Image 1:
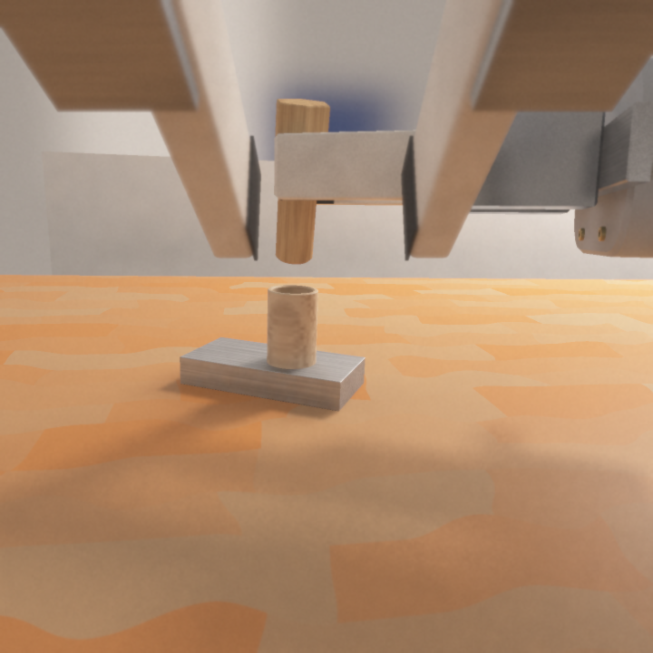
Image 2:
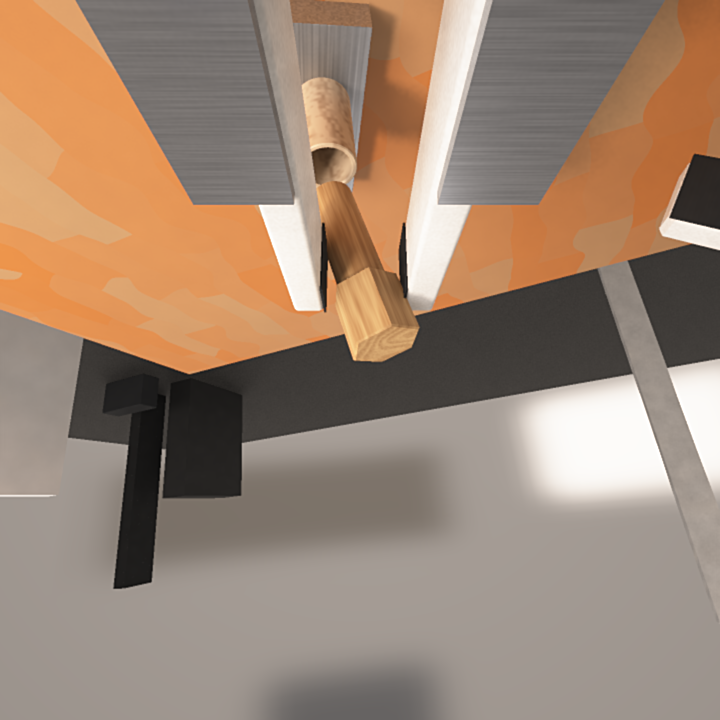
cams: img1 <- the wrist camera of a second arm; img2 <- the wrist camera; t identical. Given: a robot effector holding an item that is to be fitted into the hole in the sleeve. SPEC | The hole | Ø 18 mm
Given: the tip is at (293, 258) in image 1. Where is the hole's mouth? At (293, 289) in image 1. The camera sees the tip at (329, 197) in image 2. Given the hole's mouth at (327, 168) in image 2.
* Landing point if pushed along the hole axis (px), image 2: (327, 168)
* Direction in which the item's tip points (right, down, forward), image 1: [-0.08, 0.88, 0.46]
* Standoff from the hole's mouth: 13.4 mm
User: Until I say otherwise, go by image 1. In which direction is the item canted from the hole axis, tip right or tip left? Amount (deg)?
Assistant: 2 deg left
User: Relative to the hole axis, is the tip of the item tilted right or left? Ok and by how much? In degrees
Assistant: 2 deg left
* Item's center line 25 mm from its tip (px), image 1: (297, 201)
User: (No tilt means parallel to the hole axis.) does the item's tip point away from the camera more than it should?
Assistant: yes
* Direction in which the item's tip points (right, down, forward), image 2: [-0.29, -0.86, 0.42]
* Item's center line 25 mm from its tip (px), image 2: (349, 249)
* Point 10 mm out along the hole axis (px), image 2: (329, 190)
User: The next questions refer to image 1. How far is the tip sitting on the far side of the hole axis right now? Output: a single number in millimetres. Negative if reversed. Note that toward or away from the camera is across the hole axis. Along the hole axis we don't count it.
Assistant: 0.0
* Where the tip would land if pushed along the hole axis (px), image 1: (293, 289)
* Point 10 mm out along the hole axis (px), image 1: (293, 266)
